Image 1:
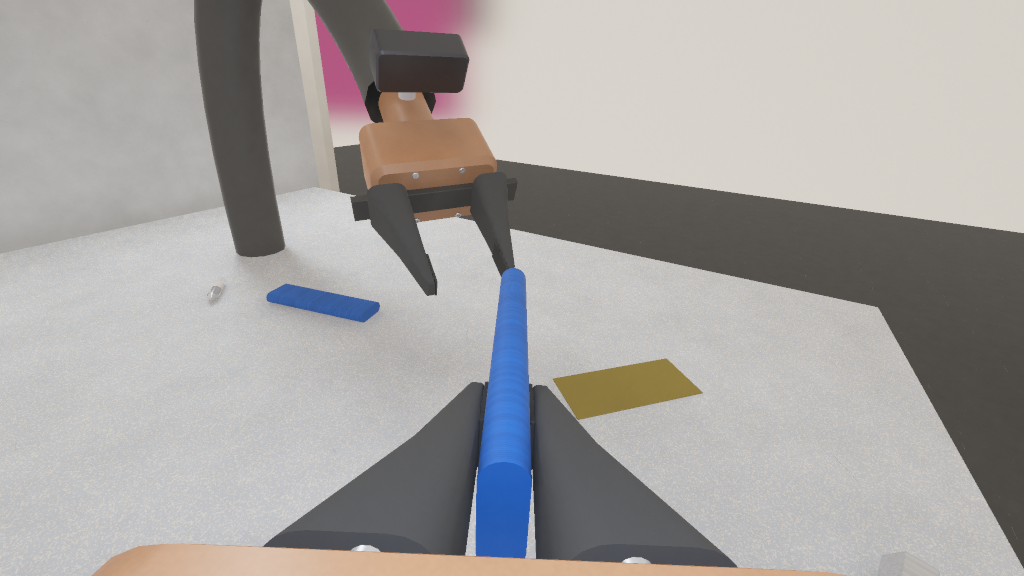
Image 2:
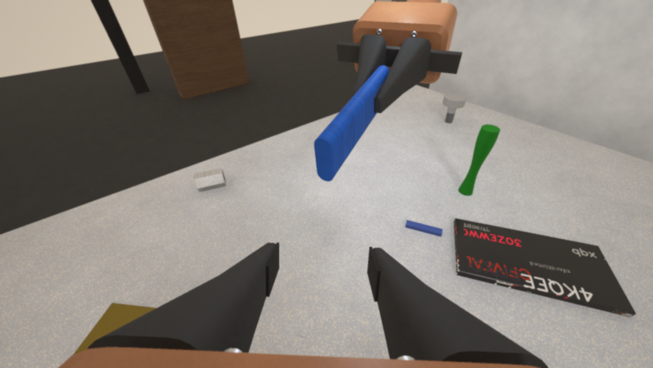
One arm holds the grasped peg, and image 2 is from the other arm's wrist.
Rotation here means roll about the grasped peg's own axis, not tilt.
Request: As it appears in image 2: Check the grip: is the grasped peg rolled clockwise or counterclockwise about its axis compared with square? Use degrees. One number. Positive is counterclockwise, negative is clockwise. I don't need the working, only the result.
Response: 0
